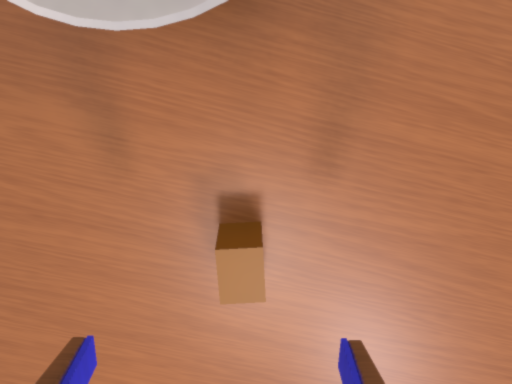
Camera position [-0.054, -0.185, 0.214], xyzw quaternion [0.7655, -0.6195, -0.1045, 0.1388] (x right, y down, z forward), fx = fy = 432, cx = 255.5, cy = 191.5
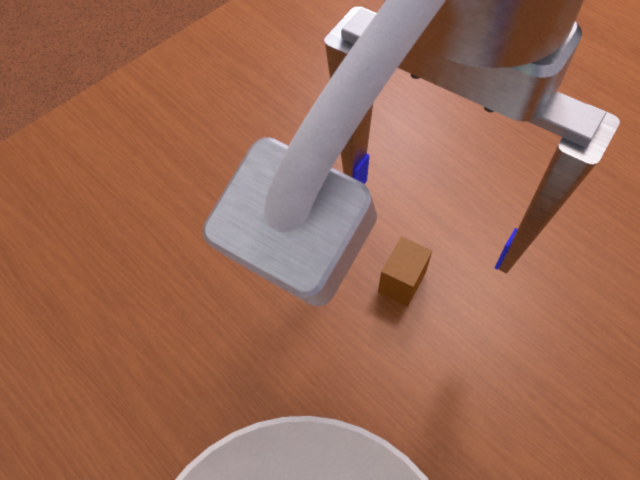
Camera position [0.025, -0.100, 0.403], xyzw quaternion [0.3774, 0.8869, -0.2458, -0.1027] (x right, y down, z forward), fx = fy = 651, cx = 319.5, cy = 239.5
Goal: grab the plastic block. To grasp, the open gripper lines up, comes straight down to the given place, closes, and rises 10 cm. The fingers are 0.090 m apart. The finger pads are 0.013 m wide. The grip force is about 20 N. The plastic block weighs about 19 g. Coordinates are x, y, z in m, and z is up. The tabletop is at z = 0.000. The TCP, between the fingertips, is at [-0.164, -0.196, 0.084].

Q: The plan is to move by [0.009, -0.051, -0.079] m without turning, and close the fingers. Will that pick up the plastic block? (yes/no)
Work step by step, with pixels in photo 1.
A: Open fingertips: [241, 253] and [406, 255]
Their height above the table: 0.005 m
Way in: a finger hits the plastic block at [239, 265].
Answer: no

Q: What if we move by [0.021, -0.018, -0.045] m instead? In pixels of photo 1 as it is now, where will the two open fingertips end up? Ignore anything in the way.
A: [172, 250] and [369, 253]

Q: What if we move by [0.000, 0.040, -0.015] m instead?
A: [5, 306] and [233, 308]
